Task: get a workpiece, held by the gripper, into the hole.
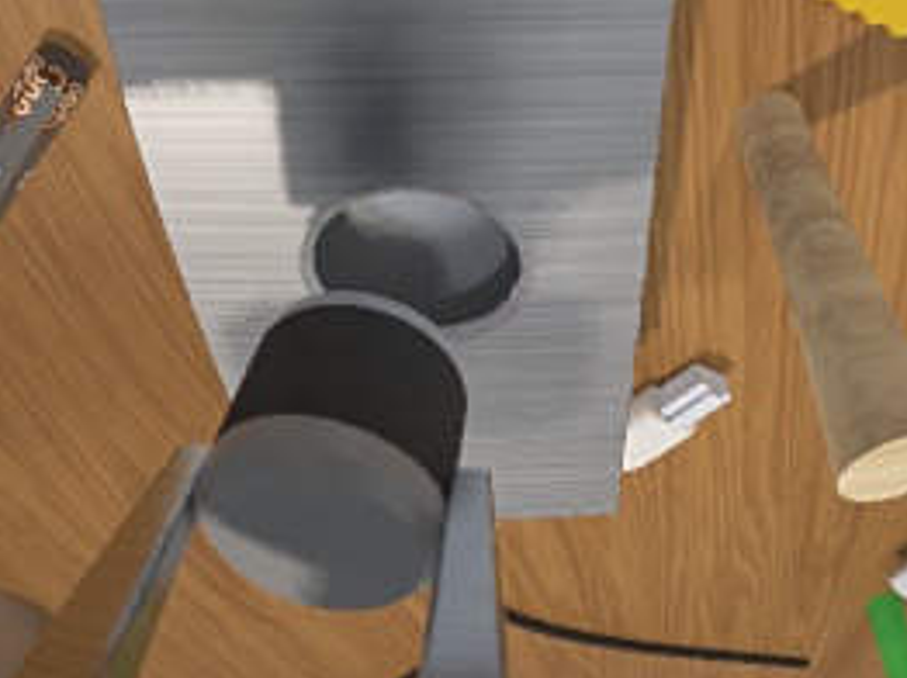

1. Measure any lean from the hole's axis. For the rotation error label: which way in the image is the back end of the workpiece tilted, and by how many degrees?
Left, 8°
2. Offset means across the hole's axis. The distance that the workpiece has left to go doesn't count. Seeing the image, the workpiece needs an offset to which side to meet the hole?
The right
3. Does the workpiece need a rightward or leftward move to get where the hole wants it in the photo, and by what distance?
Rightward, 6.3 mm
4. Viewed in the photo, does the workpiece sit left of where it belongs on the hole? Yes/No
Yes
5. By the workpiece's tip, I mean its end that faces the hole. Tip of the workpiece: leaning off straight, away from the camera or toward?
Away
